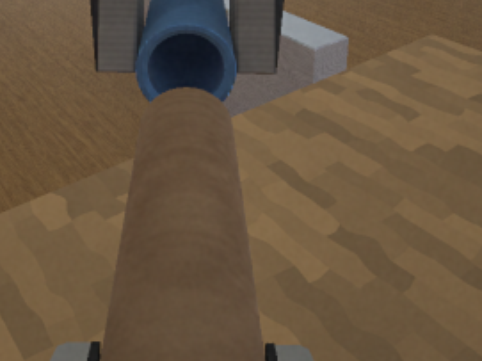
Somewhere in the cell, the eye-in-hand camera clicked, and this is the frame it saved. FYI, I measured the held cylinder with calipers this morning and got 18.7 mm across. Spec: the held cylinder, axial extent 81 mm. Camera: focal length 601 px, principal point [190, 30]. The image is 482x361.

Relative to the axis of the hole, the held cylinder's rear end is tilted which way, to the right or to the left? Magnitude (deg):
0°
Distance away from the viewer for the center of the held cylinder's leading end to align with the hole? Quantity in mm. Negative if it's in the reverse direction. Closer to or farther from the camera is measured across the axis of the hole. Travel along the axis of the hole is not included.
0.7
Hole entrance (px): [186, 71]
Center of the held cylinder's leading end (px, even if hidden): [186, 125]
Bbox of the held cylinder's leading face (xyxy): [150, 92, 222, 156]
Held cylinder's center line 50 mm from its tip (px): [183, 313]
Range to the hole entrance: 15.1 cm
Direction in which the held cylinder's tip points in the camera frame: [0.00, -0.32, 0.95]
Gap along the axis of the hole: 29.6 mm
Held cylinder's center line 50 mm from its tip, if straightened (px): [184, 313]
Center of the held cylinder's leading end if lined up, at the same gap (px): [185, 128]
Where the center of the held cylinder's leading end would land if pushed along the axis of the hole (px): [187, 69]
